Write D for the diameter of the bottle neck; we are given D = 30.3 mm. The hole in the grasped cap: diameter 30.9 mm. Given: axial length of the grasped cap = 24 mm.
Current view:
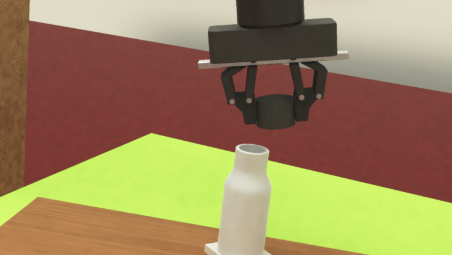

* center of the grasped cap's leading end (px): (275, 124)
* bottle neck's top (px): (252, 148)
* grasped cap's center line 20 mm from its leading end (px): (274, 102)
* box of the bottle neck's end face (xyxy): [236, 143, 268, 153]
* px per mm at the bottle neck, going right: 1.1
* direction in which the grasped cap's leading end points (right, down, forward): [0.08, 0.96, 0.25]
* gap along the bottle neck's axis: 0.0224 m
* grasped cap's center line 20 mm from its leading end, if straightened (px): (278, 102)
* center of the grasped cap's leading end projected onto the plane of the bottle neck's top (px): (272, 147)
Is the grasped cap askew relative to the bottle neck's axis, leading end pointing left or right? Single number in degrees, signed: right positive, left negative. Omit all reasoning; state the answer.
+10
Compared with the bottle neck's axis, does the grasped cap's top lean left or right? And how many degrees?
left, 10°
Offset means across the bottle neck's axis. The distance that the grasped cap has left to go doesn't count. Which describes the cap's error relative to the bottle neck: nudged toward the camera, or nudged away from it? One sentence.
It's nudged away from the camera.
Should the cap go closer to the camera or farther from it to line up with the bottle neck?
Closer
